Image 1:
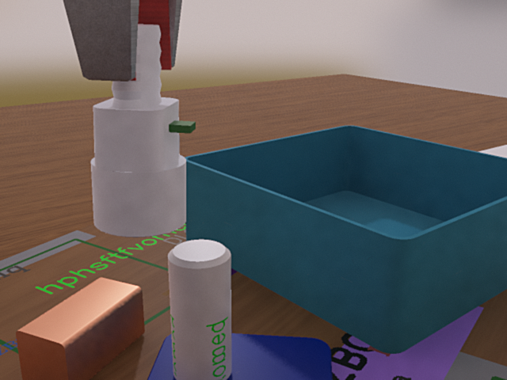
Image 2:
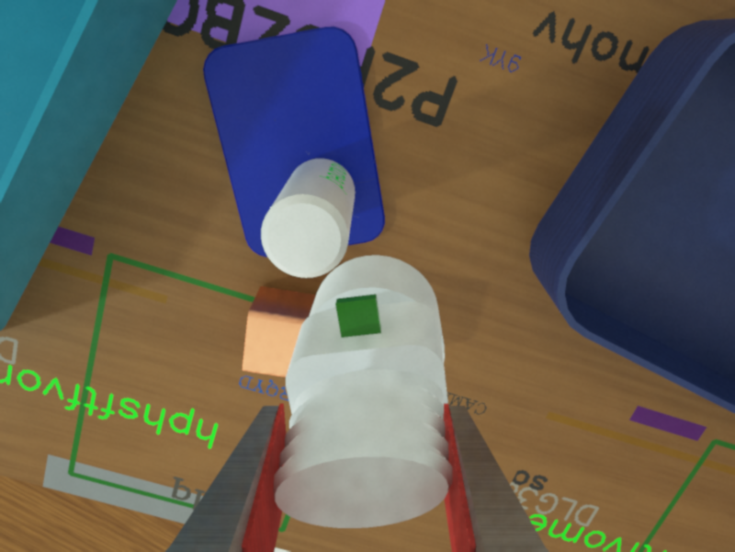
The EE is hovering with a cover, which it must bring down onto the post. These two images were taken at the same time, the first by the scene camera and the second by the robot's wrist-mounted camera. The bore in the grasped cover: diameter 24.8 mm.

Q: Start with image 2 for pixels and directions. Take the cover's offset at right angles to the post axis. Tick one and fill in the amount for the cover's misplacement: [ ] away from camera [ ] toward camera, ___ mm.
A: Away from camera, 10.4 mm
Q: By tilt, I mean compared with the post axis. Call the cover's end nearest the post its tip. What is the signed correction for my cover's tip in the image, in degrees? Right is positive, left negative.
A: -2.0°
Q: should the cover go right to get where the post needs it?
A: no
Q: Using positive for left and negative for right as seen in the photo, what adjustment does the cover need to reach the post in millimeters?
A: +22.2 mm
